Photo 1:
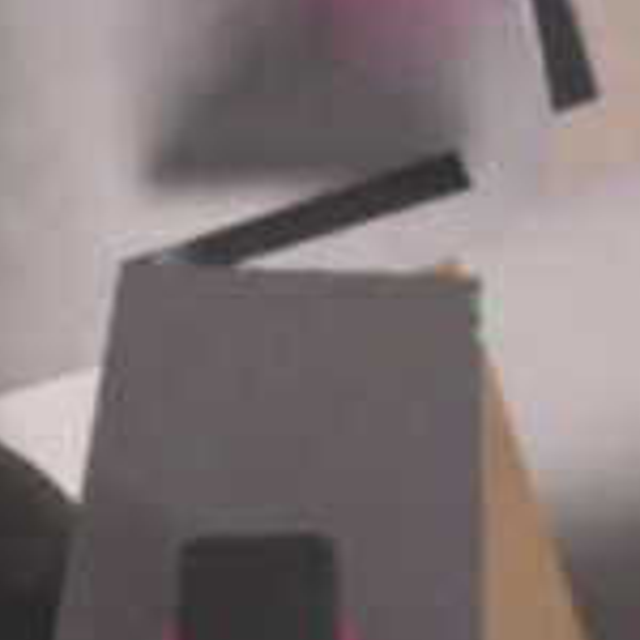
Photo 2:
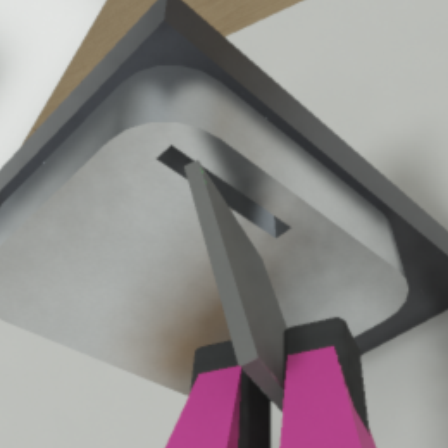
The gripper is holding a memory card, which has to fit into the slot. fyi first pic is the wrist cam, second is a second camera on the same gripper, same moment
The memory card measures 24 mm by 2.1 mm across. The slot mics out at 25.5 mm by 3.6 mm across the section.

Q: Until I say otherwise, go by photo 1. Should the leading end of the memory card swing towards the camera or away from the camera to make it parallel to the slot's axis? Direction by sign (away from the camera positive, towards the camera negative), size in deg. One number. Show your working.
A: Leading end at (298, 276)
10 mm back along its center line: (287, 407)
If it were straight, that would be at (294, 388)
The difference has a component of 21.6 px away from the camera
At about 10.49 px/mm, that's 21.6 / 10.49 = 2.1 mm
Its back end leans asin(2.1 / 10) = 12° that way, so its leading end points towards the camera
So: 12
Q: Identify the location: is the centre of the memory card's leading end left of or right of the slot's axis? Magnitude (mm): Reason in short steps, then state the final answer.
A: Leading end at (298, 276), slot at (291, 226)
Gap along the axis ≈ 5.0 mm
Pushed straight in, it lands at (300, 226)
Its miss has a component of 9.1 px right
Scale that way ≈ 14.32 px/mm
Offset = 9.1 / 14.32 = 0.6 mm
So: 0.6 mm right
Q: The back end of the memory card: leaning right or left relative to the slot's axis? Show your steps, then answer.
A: Leading end at (298, 276)
10 mm back along its center line: (287, 407)
If it were straight, that would be at (294, 388)
The difference has a component of 6.5 px left
At about 16.08 px/mm, that's 6.5 / 16.08 = 0.4 mm
Its back end leans asin(0.4 / 10) = 2° that way, so its leading end points right
So: left
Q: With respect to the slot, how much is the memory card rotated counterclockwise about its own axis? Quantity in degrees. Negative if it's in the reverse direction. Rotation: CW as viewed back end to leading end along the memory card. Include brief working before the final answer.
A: Across its leading end, its midline runs from (122, 269) to (479, 282)
Matched to the slot, that would run from (145, 307) to (470, 240)
So it's rolled about 23° clockwise
So: -23
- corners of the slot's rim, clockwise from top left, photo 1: (120, 261), (456, 149), (474, 188), (145, 294)
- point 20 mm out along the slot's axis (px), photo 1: (282, 452)
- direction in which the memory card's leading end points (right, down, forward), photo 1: [0.08, -0.85, 0.52]
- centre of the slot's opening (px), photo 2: (228, 195)
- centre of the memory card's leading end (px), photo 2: (226, 216)
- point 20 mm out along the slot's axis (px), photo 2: (229, 299)
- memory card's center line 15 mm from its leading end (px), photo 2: (251, 292)
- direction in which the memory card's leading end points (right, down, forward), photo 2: [-0.27, -0.66, 0.70]
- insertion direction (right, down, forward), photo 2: [-0.07, -0.70, 0.71]
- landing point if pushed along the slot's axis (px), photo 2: (226, 192)
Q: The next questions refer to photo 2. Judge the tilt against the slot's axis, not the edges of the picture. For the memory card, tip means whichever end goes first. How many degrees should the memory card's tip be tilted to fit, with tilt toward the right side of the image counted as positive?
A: 12°
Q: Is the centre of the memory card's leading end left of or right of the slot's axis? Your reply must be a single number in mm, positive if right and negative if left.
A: -0.3
